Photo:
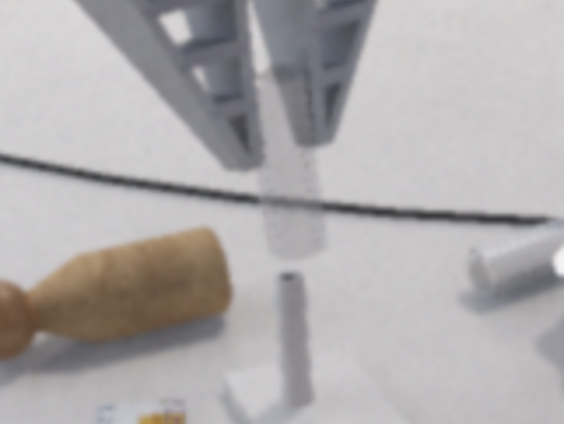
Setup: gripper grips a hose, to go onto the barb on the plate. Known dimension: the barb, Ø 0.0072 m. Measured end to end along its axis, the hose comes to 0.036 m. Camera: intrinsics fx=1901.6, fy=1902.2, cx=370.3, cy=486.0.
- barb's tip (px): [289, 276]
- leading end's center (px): [298, 248]
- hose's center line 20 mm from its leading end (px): [284, 154]
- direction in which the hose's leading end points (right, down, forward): [0.11, 0.84, 0.53]
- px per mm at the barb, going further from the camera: 2.2
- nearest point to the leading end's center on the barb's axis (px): [287, 252]
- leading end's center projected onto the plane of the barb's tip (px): [299, 272]
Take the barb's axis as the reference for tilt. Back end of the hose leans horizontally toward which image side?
Left
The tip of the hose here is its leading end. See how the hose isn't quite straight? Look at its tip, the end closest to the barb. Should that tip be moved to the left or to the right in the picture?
Left
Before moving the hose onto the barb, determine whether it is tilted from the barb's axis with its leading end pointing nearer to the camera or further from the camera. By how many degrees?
1 degree nearer
